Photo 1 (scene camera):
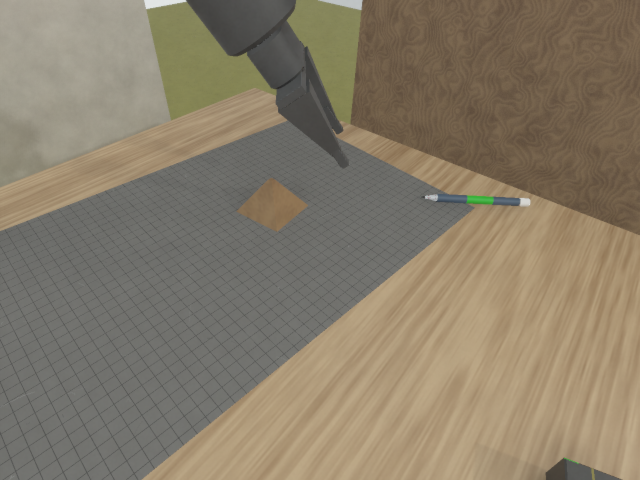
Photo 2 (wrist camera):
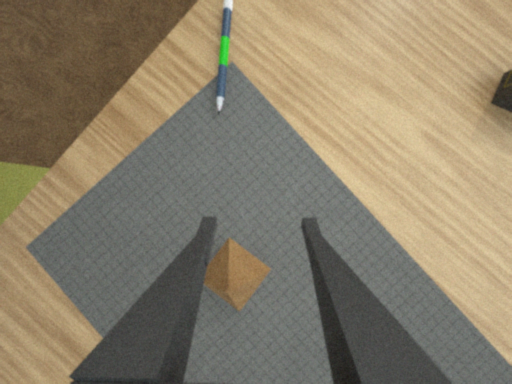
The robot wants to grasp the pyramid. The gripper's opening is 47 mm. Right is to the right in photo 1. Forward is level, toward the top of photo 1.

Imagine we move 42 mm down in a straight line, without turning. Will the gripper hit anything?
No.
